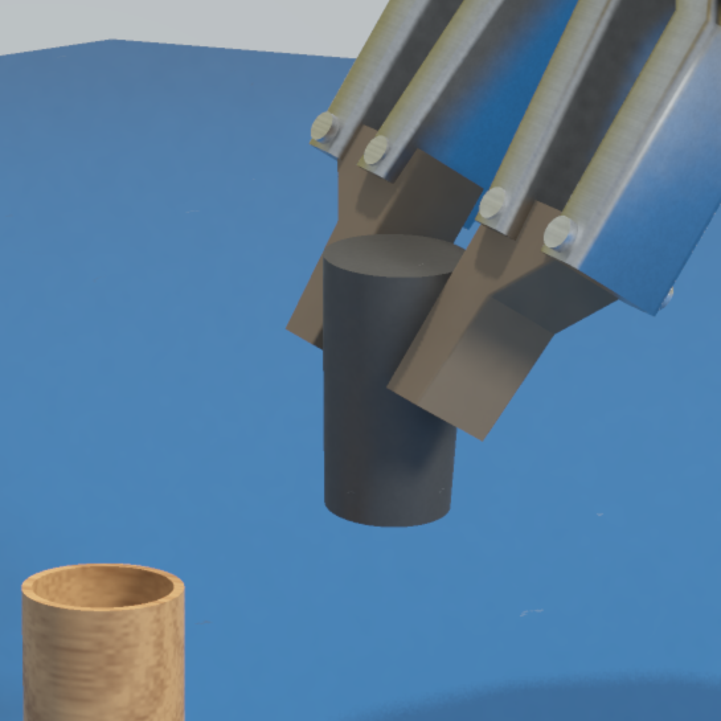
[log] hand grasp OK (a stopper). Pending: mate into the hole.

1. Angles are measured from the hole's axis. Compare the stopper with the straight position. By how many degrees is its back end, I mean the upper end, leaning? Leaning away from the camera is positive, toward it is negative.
-7°
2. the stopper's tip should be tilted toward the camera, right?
yes
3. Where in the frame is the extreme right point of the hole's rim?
[174, 587]
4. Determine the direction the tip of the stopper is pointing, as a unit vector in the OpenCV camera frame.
[0.00, 0.95, 0.33]
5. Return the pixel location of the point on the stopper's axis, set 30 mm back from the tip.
[394, 301]
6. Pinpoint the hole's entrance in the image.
[102, 586]
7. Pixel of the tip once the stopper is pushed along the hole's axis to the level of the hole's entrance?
[386, 545]
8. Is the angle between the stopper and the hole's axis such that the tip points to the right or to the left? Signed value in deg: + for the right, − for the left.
-1
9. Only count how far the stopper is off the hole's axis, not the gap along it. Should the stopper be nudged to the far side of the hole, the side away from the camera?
No
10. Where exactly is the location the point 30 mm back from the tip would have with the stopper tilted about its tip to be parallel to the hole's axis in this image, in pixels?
[390, 295]
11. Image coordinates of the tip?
[387, 503]
